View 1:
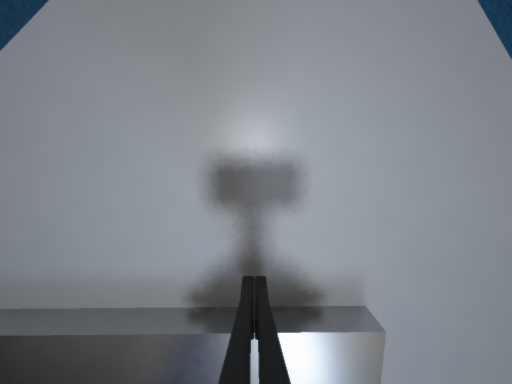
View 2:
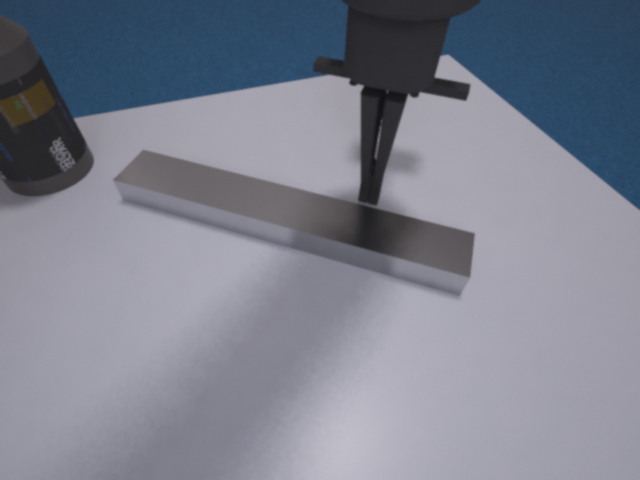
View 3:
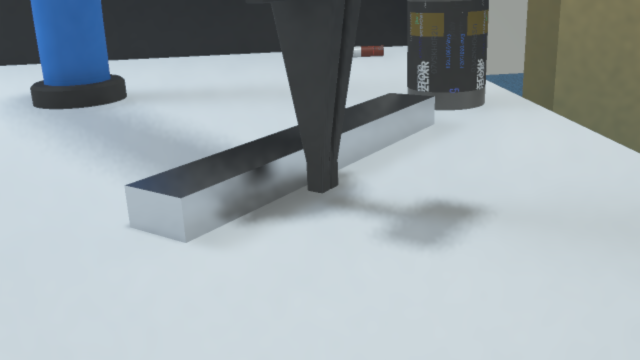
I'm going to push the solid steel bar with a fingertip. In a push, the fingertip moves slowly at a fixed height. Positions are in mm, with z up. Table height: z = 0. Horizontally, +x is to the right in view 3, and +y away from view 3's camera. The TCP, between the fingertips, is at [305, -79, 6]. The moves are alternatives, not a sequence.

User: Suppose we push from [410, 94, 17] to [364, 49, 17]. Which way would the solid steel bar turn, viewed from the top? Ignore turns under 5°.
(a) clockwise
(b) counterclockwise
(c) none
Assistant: c

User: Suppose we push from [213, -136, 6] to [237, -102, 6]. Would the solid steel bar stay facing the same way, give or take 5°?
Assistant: Yes

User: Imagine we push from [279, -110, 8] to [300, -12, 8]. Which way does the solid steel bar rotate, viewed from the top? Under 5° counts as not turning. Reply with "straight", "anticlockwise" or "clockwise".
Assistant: clockwise
